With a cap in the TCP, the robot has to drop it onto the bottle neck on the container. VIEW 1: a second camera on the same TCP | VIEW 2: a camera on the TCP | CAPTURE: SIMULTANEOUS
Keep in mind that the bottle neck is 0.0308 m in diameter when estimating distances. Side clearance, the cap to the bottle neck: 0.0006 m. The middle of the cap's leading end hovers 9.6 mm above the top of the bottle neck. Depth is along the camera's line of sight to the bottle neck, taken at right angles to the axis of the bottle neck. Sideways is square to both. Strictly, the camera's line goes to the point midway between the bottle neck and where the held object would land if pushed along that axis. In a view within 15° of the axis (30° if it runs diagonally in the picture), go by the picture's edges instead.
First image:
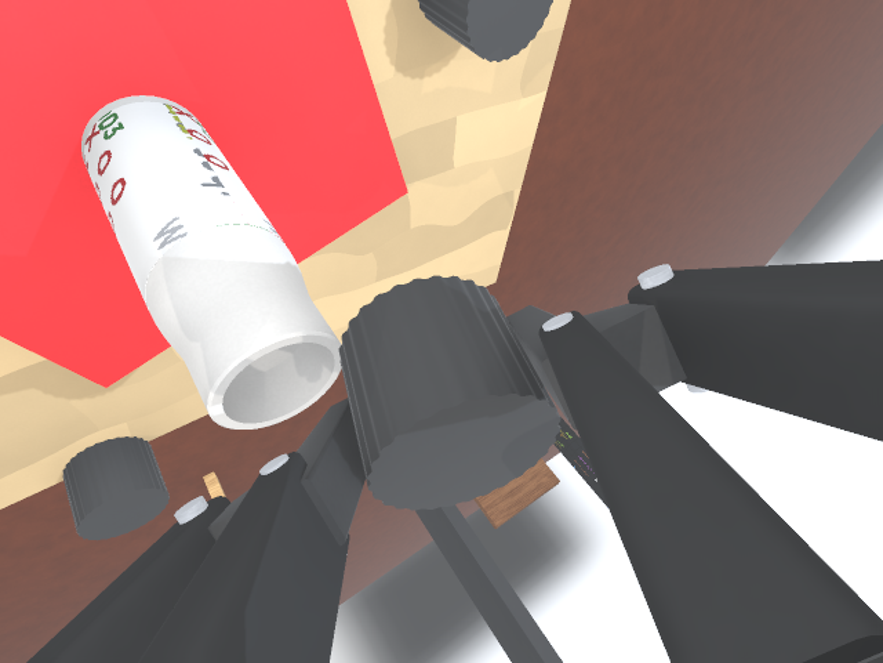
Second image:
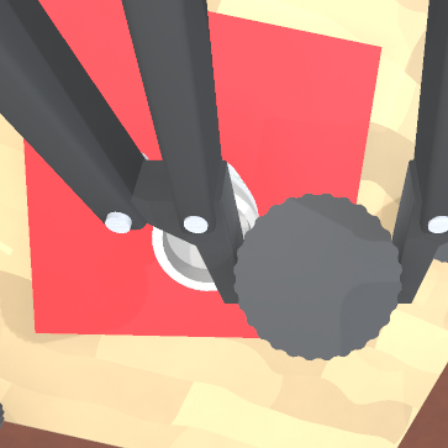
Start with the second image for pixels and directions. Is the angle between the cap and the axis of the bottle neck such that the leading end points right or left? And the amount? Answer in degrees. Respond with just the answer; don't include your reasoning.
7° right
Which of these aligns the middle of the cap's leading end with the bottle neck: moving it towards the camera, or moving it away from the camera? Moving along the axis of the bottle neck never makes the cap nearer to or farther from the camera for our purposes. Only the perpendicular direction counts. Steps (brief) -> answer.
The second image: leading end at (317, 268), bottle neck at (208, 241)
The first image: leading end at (422, 340), bottle neck at (281, 384)
Let g be the gap along the axis, d the offset away from the second image's camera, and s the offset to the right in the second image
s ≈ 25.0 mm
In the second image it looks 8.8 mm out along the axis: 0.24 g + 0.9 d - 0.38 s = 8.8
In the first image it looks 6.6 mm out along the axis: 0.84 g + 0.41 d - 0.35 s = 6.6
Solving: g = 9.6 mm, d = 17.8 mm
Answer: Towards
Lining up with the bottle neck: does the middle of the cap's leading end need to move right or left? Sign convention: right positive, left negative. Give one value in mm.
-25.0
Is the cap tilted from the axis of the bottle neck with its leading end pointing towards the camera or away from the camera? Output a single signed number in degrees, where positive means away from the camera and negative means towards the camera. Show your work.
If it were straight, the cap would be seen about 22° from end-on
It's seen about 4° from end-on
Its rear end leans 22 - 4 = 18° towards the camera, so its leading end points away from the camera
Answer: 18
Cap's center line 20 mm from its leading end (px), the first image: (450, 413)
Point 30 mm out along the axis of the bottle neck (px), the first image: (347, 500)
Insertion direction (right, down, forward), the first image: [-0.57, -0.67, 0.48]
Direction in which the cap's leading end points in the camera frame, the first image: [-0.29, -0.69, 0.66]
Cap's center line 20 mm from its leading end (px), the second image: (317, 274)
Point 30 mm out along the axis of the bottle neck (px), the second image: (210, 273)
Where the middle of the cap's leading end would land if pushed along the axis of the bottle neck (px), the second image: (310, 258)
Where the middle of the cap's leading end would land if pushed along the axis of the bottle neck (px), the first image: (400, 312)
